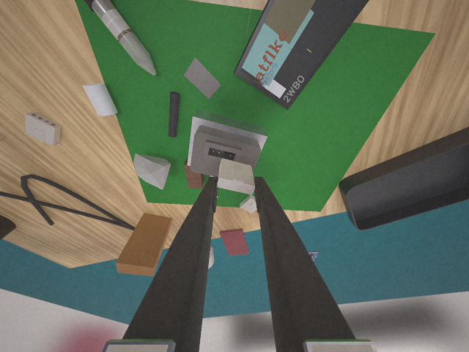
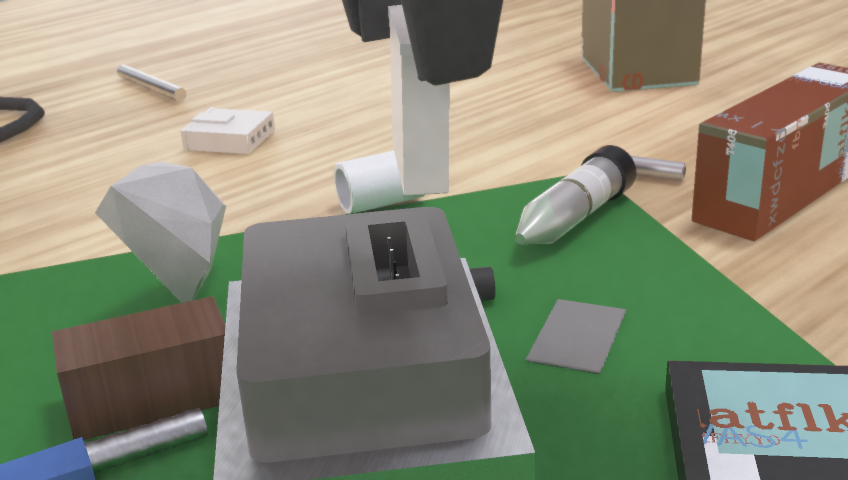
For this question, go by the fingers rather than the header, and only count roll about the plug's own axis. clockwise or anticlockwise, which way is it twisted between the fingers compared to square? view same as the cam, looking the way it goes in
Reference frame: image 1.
clockwise
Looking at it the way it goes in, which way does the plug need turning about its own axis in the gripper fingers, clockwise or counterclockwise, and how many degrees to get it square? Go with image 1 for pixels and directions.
16.7° counterclockwise
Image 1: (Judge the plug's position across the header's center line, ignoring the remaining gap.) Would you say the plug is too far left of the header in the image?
No
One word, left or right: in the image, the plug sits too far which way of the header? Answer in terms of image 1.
right
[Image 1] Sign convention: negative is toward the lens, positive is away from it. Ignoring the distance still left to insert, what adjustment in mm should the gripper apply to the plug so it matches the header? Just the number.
2.8
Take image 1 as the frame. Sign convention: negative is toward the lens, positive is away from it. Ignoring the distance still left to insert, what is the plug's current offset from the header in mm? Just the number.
-2.8
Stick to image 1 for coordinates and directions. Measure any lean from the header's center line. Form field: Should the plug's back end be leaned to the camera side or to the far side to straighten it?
The back end should be leaned 2.1° to the far side.
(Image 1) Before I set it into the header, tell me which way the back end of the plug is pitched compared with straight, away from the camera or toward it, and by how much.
Toward the camera by 2.1°
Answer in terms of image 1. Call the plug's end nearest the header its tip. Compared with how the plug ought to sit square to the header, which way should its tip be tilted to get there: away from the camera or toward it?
Toward it
